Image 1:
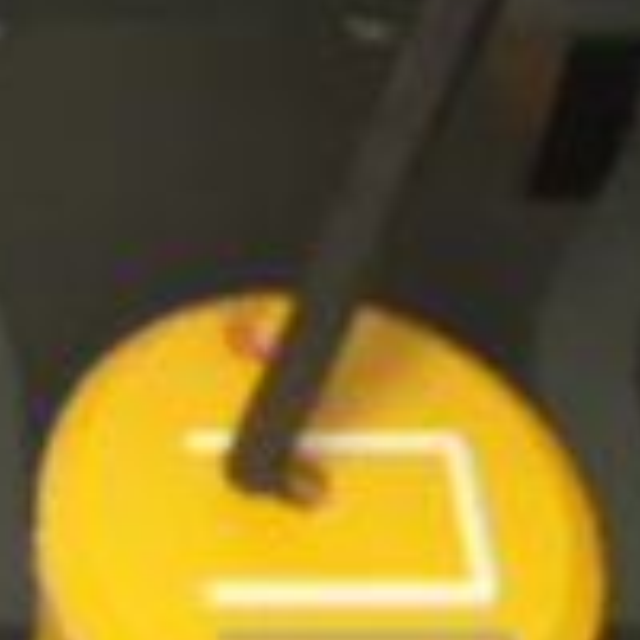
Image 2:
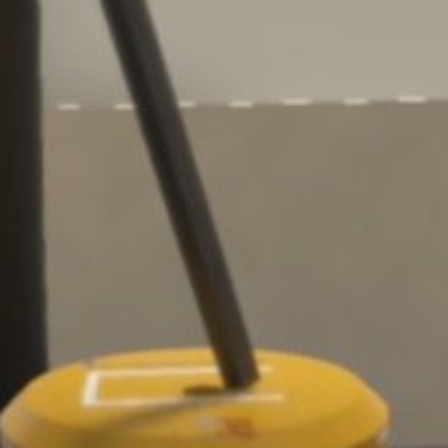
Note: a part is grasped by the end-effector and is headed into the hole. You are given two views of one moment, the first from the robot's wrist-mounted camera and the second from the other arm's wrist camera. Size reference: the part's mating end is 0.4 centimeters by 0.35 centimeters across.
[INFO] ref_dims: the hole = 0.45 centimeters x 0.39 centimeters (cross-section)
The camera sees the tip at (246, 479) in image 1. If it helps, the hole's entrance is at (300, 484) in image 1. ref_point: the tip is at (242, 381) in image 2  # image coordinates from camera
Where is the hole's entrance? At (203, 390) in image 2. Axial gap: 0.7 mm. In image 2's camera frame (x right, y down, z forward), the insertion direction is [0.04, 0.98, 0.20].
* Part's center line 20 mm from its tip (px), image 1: (353, 244)
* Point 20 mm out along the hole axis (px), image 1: (339, 298)
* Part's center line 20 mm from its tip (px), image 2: (180, 183)
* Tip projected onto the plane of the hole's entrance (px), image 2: (242, 389)
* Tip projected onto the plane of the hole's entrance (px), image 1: (245, 485)
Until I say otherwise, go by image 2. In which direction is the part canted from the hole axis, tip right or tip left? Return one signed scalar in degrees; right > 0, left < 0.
14
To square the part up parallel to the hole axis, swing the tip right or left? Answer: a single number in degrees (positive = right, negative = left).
-14
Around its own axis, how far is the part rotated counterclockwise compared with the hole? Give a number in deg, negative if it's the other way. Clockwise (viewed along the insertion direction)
0
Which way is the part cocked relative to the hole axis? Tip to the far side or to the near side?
Far side
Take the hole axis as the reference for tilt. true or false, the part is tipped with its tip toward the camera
false
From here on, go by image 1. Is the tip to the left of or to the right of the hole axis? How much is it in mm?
3.4 mm left
